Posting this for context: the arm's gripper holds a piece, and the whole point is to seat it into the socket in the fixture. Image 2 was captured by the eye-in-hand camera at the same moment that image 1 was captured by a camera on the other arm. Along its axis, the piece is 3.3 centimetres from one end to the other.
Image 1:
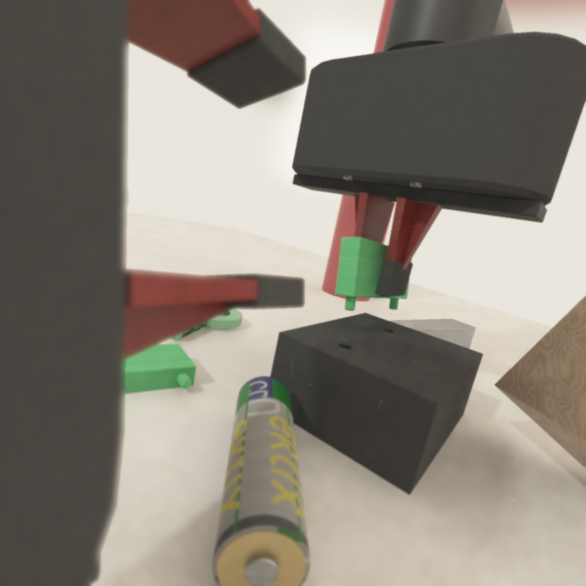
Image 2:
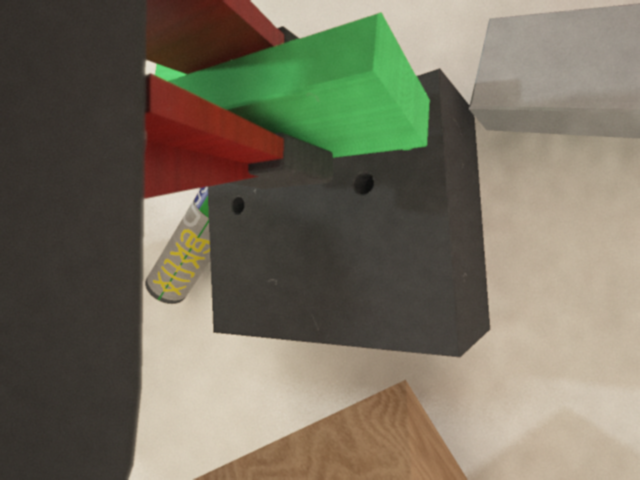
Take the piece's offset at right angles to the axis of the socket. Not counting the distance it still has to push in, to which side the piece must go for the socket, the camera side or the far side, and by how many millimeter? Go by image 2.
To the far side, 12.6 mm.
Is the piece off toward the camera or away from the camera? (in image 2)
toward the camera
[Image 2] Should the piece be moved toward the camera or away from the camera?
away from the camera
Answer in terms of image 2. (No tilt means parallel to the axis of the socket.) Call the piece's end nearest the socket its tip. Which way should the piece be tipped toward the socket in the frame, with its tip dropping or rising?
rising
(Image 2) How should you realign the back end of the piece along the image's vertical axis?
Tilt it down
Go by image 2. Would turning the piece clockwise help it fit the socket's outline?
No.
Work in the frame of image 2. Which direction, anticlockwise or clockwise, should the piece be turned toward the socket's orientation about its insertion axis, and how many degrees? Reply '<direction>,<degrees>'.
anticlockwise,4
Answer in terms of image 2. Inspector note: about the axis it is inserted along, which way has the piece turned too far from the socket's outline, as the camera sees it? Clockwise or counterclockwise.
clockwise
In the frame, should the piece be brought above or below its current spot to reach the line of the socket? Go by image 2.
Below
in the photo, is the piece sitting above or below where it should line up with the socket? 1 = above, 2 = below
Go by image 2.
1
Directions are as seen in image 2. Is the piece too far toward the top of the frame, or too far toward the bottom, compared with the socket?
Too far toward the top
